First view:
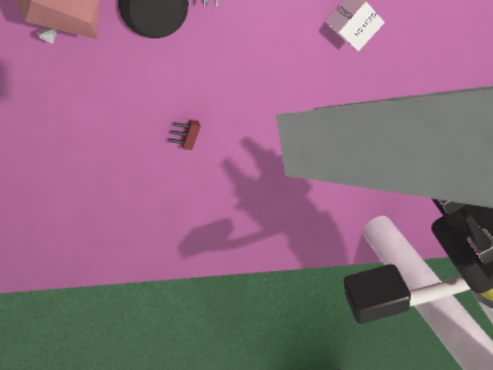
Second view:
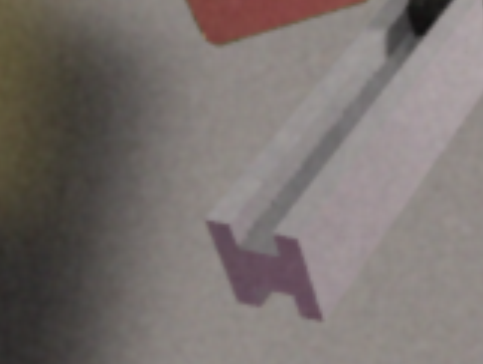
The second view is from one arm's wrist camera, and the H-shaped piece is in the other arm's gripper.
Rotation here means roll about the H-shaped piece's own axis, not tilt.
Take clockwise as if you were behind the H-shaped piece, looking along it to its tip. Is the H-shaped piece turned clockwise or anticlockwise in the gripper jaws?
anticlockwise
